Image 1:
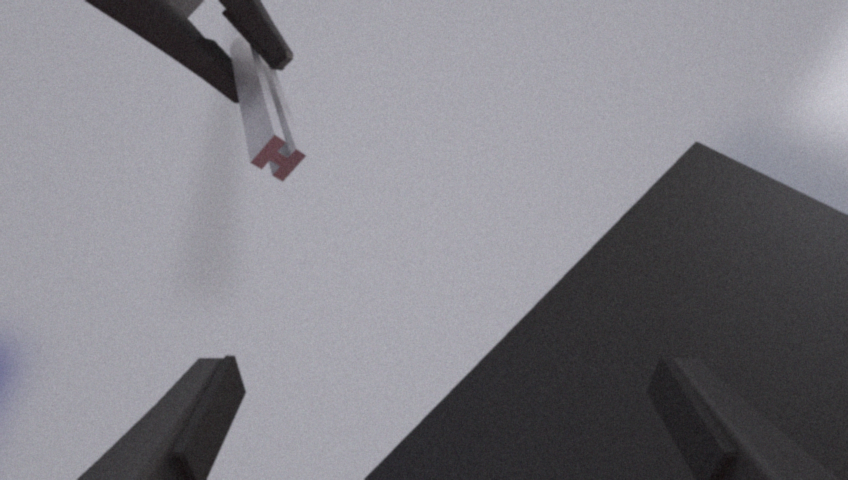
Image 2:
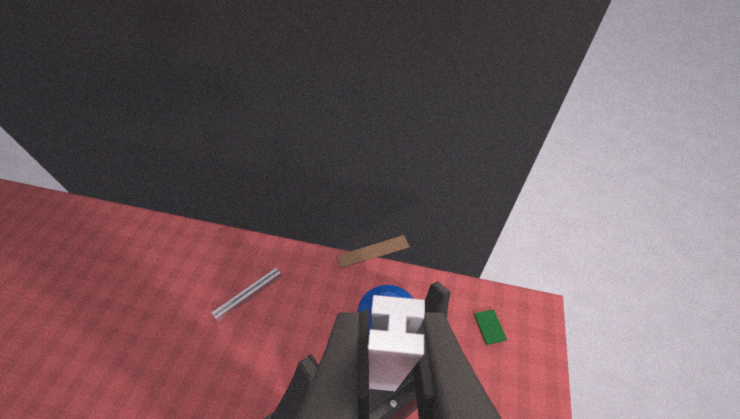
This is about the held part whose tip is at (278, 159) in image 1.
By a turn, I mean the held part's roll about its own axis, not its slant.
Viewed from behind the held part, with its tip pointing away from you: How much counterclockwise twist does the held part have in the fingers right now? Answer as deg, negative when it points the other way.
-5
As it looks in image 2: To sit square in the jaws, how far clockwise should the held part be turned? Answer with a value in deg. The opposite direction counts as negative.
-5
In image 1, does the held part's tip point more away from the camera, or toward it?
Toward
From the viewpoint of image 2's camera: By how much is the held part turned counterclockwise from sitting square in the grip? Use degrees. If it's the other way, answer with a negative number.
-5
